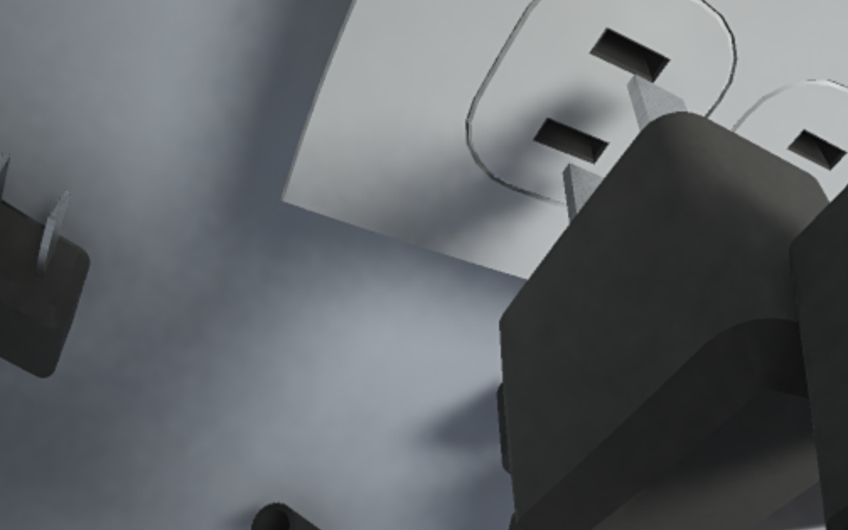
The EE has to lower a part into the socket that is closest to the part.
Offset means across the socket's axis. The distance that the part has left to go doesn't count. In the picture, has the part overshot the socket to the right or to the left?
It has overshot to the right.
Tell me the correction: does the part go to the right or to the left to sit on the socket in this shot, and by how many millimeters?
To the left, 1.4 millimeters
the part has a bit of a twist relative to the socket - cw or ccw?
cw
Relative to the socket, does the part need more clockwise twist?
No.
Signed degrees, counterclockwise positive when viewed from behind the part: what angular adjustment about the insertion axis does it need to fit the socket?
+2
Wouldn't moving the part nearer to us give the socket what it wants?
Yes
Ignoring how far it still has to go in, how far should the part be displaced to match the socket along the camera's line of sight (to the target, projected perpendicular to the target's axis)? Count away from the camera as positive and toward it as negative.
-1.9 mm
